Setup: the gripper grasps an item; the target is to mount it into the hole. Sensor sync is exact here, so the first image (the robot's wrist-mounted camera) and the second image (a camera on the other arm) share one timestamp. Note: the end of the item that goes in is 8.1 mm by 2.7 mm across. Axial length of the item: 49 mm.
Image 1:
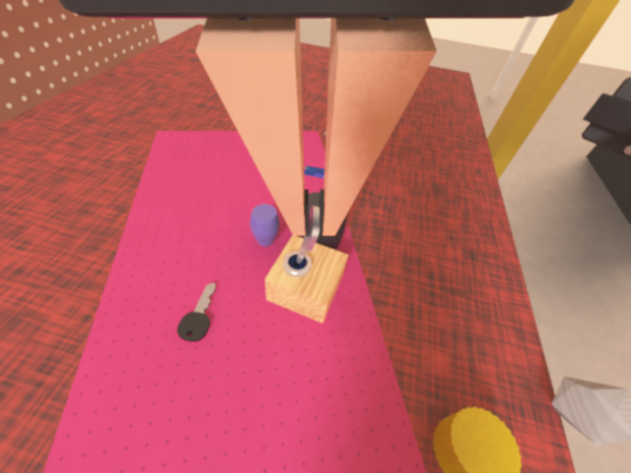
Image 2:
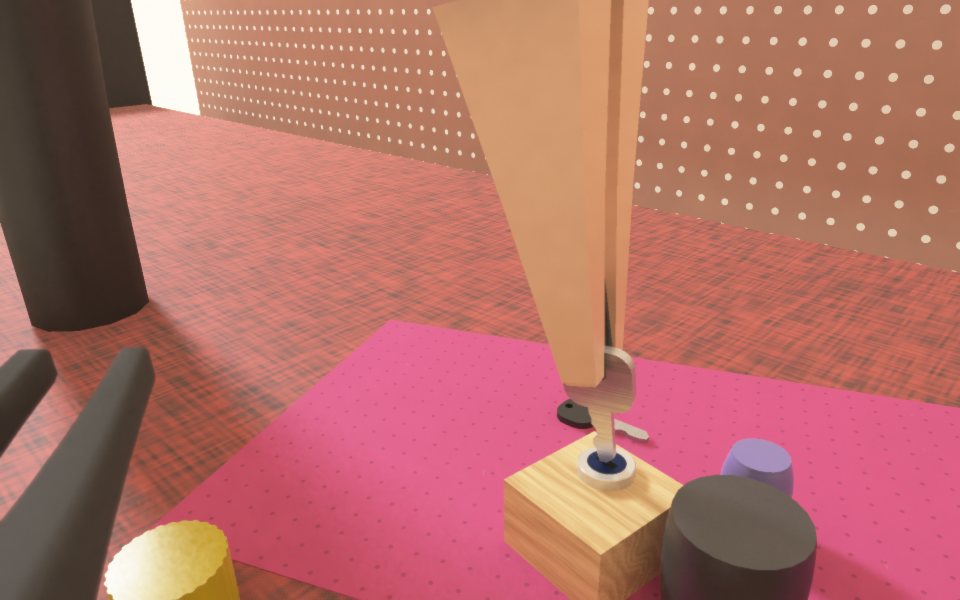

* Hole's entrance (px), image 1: (297, 261)
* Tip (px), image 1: (298, 261)
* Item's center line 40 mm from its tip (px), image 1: (312, 225)
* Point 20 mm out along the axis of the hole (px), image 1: (299, 243)
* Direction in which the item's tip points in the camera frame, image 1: [-0.25, 0.59, 0.77]
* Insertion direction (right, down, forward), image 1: [-0.08, 0.65, 0.75]
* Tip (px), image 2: (604, 459)
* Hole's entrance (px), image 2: (606, 462)
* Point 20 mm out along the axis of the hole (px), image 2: (610, 414)
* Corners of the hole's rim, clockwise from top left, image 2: (595, 458), (600, 454), (618, 466), (612, 469)
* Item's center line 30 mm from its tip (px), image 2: (599, 393)
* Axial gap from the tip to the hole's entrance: 1.4 mm
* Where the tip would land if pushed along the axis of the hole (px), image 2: (604, 462)
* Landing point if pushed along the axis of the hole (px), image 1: (298, 262)

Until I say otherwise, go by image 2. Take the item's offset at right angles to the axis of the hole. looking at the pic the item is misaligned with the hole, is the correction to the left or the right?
to the right

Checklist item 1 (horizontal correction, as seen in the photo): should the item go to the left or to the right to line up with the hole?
Right

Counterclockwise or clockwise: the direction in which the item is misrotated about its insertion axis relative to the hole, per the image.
counterclockwise

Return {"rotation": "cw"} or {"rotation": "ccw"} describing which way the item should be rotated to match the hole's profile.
{"rotation": "cw"}

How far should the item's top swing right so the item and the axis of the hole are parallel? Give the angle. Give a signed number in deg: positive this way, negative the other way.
+5.9

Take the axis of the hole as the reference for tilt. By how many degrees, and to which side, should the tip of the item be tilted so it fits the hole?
5.9° to the left

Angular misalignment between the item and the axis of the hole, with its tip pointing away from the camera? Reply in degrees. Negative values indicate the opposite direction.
+8.3

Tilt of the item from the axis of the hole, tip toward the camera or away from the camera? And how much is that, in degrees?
Away, 8.3°

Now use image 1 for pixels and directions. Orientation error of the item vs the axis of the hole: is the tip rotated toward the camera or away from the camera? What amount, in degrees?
Away, 2.9°
